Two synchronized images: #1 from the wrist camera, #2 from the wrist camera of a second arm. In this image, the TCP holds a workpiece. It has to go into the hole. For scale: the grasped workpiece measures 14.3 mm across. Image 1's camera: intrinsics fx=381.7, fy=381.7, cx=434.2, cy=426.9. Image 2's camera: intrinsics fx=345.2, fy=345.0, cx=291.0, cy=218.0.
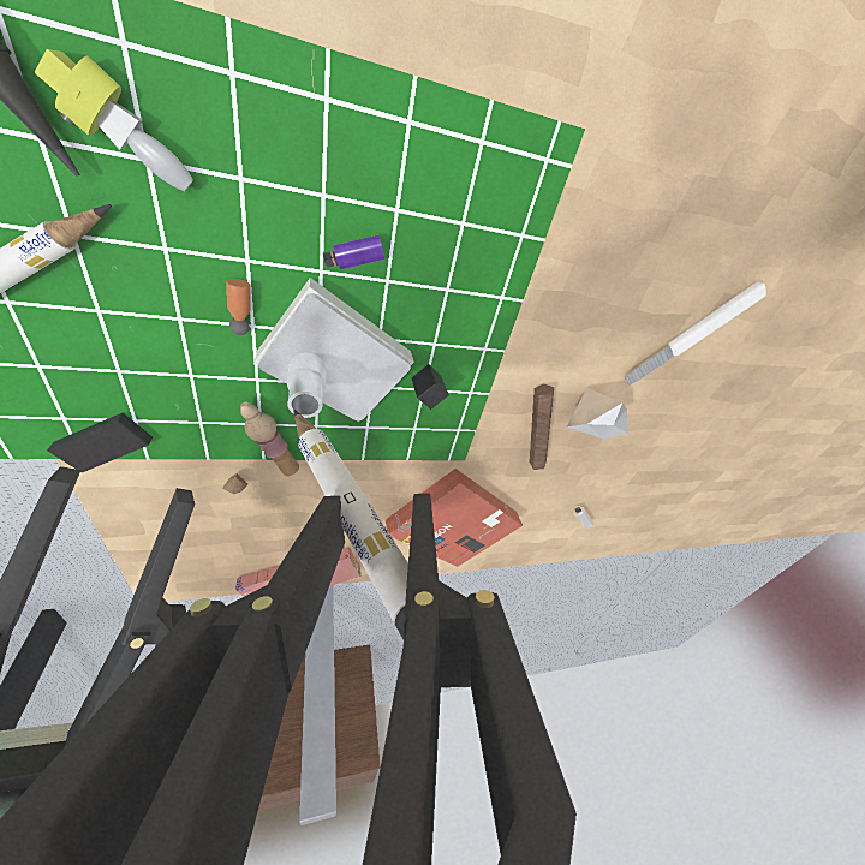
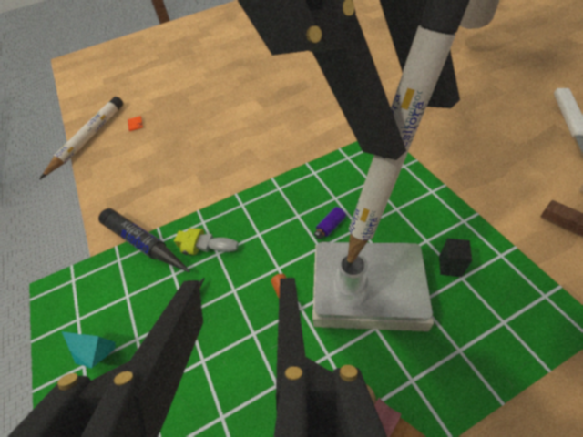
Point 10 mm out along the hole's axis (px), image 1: (304, 415)
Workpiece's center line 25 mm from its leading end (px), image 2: (358, 239)
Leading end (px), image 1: (294, 410)
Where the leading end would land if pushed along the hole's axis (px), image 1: (294, 407)
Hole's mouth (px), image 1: (305, 404)
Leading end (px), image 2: (347, 269)
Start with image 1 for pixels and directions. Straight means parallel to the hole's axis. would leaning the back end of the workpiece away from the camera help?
yes
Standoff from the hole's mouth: 0.29 cm
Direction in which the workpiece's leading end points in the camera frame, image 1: [-0.54, -0.53, 0.66]
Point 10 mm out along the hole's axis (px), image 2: (353, 256)
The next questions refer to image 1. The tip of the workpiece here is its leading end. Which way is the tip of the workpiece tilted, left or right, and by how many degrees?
Left, 19 degrees
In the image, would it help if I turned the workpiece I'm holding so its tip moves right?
Yes
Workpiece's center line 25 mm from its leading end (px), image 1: (308, 434)
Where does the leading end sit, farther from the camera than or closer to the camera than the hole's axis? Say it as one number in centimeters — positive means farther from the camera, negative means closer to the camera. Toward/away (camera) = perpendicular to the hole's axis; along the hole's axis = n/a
0.25
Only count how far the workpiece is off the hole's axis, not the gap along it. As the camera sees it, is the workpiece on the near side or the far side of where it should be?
the far side
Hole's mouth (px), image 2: (352, 264)
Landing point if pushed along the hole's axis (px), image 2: (347, 271)
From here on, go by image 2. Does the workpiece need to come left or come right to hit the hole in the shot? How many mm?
Right, 3.2 mm
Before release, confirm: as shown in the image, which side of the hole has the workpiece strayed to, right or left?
Left
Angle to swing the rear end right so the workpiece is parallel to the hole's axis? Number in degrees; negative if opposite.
-12
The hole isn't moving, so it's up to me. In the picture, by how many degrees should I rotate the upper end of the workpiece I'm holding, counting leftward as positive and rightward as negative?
12°
